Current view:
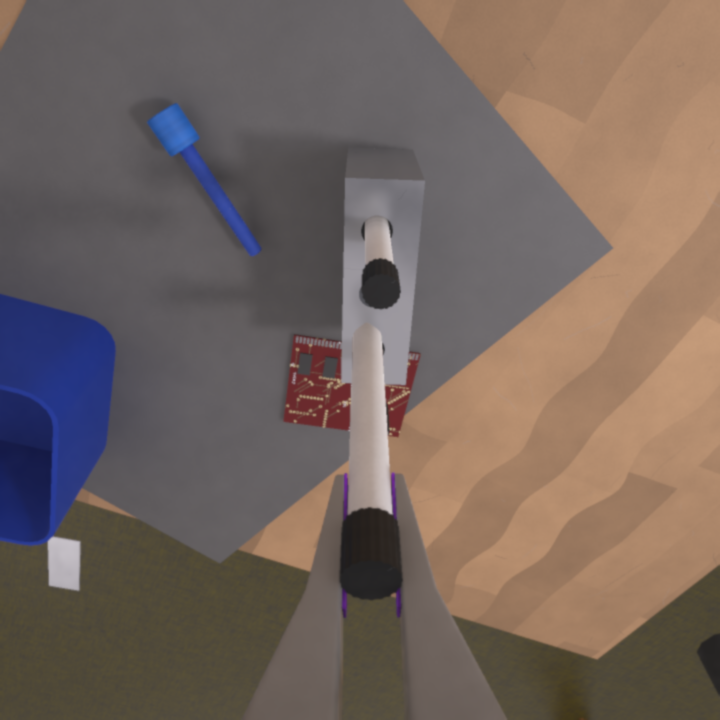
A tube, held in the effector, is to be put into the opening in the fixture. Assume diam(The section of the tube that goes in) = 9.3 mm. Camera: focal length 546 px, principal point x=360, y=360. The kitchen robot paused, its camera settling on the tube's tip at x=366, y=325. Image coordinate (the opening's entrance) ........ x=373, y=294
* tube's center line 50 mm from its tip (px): x=368, y=418
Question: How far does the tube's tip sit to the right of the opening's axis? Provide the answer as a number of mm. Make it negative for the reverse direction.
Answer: -2.9
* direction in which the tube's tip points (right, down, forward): [0.00, -0.53, 0.85]
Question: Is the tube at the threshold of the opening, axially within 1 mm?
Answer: no
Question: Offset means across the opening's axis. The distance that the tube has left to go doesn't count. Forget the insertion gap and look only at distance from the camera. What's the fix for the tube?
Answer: Move it away from the camera.
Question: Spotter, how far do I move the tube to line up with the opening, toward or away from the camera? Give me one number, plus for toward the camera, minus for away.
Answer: -7.9 mm
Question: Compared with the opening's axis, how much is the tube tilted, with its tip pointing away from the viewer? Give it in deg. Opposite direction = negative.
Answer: 0.0
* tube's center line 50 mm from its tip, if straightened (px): x=368, y=418
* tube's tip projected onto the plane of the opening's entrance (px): x=366, y=276
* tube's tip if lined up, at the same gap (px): x=375, y=345
